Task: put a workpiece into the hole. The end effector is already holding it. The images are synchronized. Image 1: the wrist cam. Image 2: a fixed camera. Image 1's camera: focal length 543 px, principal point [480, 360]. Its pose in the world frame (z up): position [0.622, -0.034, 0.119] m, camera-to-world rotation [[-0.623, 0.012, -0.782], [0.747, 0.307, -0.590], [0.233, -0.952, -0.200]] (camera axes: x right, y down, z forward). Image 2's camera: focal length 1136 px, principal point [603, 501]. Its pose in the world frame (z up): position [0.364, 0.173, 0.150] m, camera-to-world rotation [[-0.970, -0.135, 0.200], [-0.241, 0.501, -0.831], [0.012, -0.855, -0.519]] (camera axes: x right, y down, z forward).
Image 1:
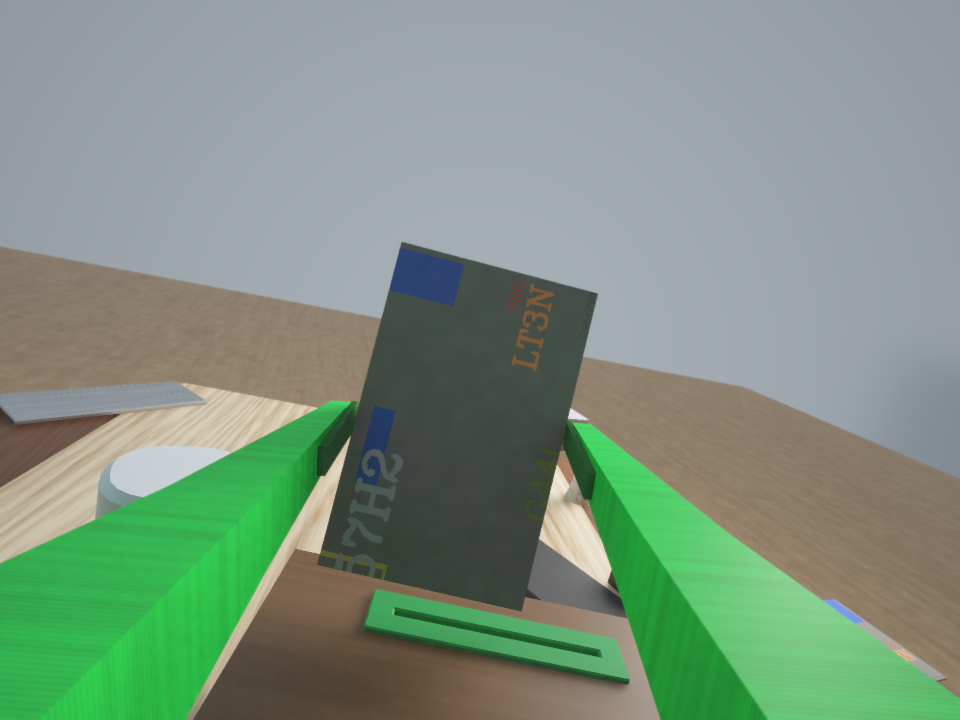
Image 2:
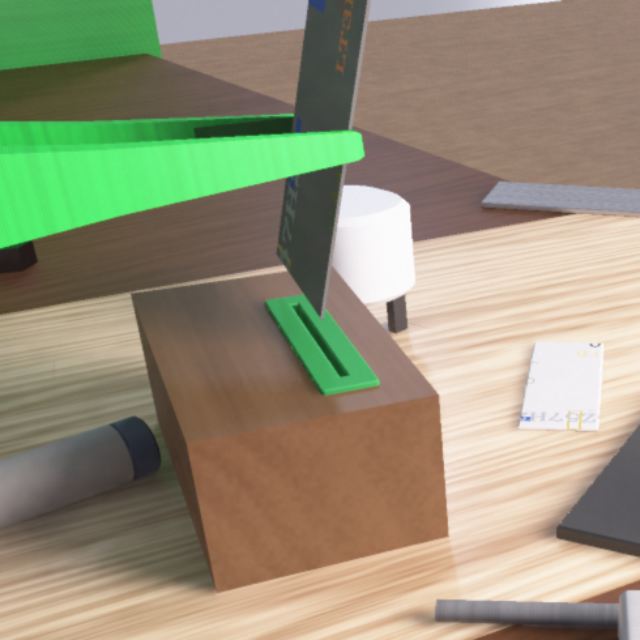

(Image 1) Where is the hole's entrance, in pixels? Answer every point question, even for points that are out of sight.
[498, 632]
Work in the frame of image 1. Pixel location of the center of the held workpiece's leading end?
[420, 588]
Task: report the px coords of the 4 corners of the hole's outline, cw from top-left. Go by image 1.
[396, 608], [597, 650], [598, 655], [395, 613]
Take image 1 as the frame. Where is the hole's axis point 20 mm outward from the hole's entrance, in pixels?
[517, 565]
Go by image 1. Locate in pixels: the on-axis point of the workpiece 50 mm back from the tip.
[467, 399]
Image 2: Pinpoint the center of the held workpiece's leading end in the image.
[298, 285]
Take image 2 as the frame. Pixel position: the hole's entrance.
[317, 337]
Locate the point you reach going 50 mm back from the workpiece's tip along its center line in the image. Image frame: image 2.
[322, 108]
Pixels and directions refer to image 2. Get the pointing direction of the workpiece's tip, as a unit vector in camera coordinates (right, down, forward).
[-0.24, 0.87, 0.42]
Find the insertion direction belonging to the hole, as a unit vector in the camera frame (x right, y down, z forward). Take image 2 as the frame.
[-0.01, 0.85, 0.52]
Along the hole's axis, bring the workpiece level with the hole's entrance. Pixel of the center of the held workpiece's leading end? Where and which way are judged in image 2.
[301, 309]
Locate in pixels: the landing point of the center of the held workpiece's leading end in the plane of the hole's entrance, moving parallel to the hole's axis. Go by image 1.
[414, 612]
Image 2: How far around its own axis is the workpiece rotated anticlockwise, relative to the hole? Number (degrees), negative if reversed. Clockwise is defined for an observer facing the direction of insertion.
0
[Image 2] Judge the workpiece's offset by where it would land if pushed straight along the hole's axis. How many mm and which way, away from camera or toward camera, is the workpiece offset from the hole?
22 mm away from the camera.
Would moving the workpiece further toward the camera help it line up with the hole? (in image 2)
Yes
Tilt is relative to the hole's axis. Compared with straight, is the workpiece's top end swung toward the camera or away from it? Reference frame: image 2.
The top end is swung away from the camera.
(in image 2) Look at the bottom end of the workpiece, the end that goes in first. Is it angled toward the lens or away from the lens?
toward
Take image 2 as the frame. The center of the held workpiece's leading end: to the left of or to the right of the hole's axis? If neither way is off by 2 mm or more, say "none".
Left
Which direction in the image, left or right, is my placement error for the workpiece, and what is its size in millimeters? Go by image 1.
Left, 22 mm
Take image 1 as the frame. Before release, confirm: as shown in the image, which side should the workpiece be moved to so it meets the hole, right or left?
Right
